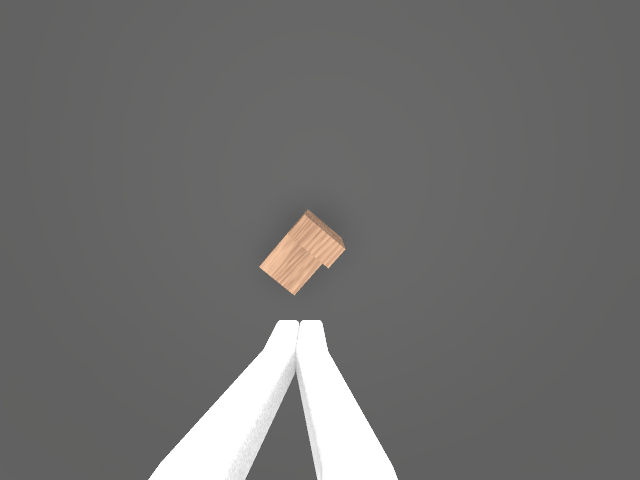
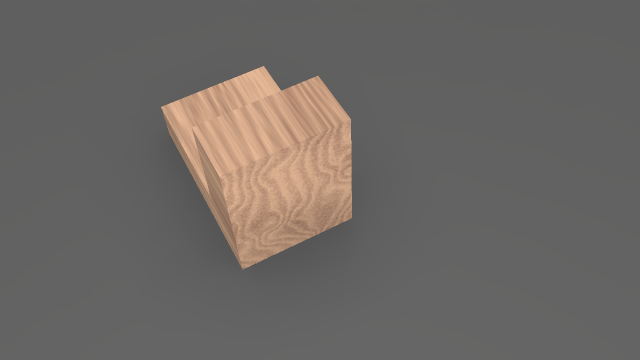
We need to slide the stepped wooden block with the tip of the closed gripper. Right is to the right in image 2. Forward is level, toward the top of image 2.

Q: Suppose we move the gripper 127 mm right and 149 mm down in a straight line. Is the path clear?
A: Yes.
